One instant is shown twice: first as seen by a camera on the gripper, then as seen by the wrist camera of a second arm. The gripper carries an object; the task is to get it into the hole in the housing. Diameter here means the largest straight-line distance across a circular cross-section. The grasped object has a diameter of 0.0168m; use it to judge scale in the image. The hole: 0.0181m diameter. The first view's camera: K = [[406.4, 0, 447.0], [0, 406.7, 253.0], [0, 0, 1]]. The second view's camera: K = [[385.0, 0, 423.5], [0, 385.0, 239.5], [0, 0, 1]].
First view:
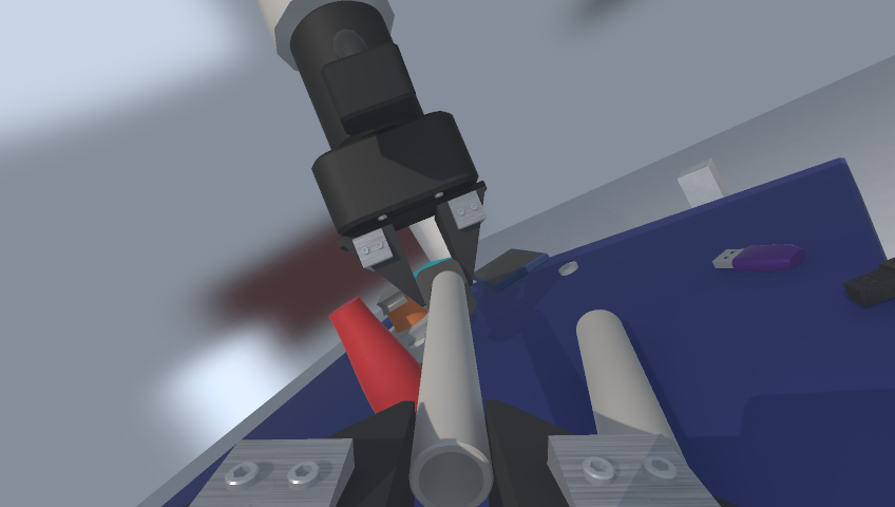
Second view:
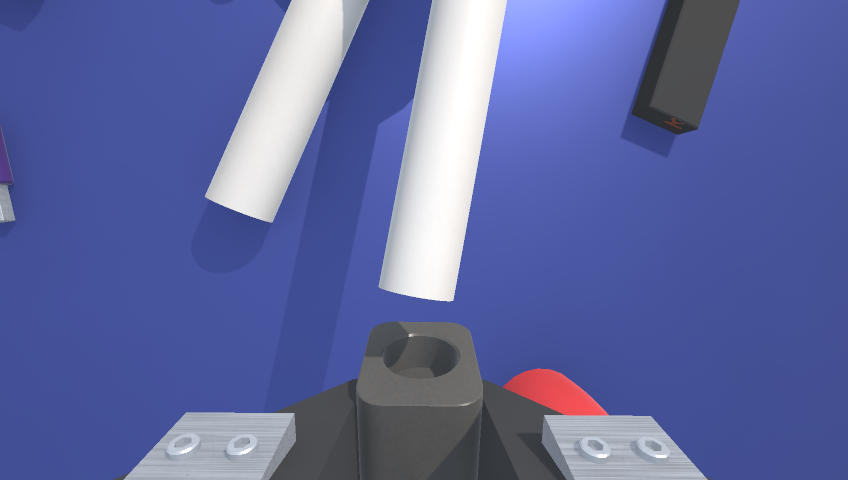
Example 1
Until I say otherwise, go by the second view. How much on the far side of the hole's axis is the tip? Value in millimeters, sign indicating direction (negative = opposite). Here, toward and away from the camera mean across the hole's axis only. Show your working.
Tip at x=416, y=293, hole at x=420, y=353
Gap along the axis ≈ 16.8 mm
Pushed straight in, it lands at x=415, y=359
Its miss has a component of 5.7 px nearer to the camera
Scale that way ≈ 2.42 px/mm
Offset = 5.7 / 2.42 = 2.4 mm
So: -2.4

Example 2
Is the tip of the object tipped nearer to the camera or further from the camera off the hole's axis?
nearer

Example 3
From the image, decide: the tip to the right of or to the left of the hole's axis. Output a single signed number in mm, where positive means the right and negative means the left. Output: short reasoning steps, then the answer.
Tip at x=416, y=293, hole at x=420, y=353
Gap along the axis ≈ 16.8 mm
Pushed straight in, it lands at x=415, y=359
Its miss has a component of 4.9 px to the left
Scale that way ≈ 4.23 px/mm
Offset = 4.9 / 4.23 = 1.2 mm
So: -1.2

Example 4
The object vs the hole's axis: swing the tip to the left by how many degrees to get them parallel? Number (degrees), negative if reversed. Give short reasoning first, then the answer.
Tip at x=416, y=293
50 mm back along its center line: x=455, y=75
If it were straight, that would be at x=417, y=44
The difference has a component of 41.8 px to the right
At about 4.86 px/mm, that's 41.8 / 4.86 = 8.6 mm
Its tail end leans asin(8.6 / 50) = 10° that way, so its tip points to the left
So: -10
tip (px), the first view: x=448, y=286
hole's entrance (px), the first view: x=446, y=293
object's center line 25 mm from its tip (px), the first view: x=448, y=301
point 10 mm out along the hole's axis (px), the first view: x=447, y=292
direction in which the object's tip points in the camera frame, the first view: [0.00, -0.21, 0.98]
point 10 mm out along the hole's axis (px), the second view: x=420, y=315
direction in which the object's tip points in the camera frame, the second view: [-0.18, 0.98, -0.04]
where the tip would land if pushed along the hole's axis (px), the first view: x=447, y=288
